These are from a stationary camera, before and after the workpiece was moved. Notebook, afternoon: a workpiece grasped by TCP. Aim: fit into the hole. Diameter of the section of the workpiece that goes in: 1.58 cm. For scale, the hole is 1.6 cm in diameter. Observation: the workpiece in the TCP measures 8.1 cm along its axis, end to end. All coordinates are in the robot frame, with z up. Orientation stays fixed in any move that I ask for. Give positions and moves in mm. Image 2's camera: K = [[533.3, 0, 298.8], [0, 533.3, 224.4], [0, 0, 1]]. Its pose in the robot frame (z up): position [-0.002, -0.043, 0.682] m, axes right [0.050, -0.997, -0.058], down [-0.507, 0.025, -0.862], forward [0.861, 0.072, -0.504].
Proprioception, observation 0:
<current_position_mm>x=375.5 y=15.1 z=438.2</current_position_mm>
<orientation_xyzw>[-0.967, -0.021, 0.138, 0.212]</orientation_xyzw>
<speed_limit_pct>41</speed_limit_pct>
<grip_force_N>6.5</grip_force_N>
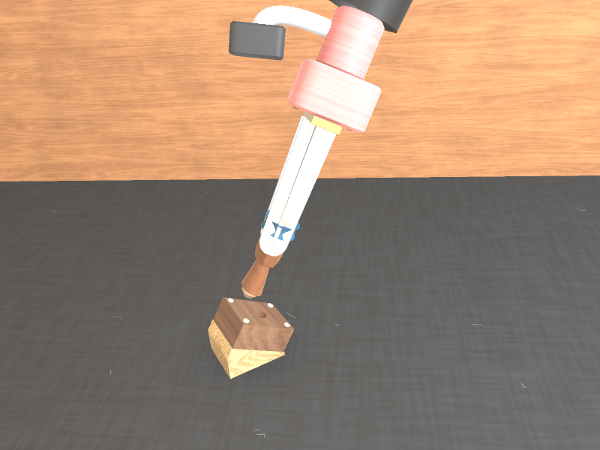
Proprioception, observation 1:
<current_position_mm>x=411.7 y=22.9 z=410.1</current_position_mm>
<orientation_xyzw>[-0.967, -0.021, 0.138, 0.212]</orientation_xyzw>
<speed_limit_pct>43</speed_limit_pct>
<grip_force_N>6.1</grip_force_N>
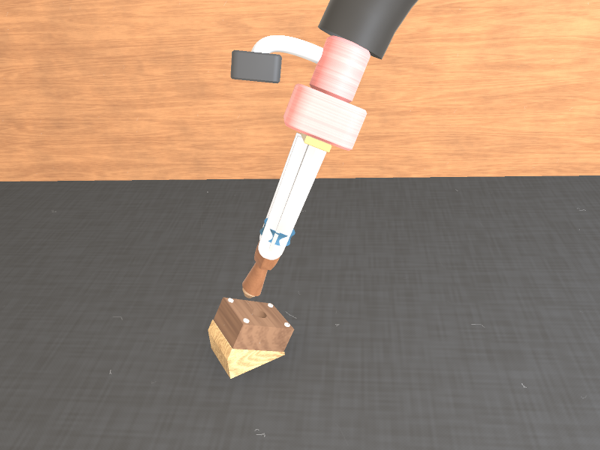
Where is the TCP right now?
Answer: x=411.7 y=22.9 z=410.1
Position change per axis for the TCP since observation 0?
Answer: x=36.2 y=7.8 z=-28.1
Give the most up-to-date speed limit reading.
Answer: 43%
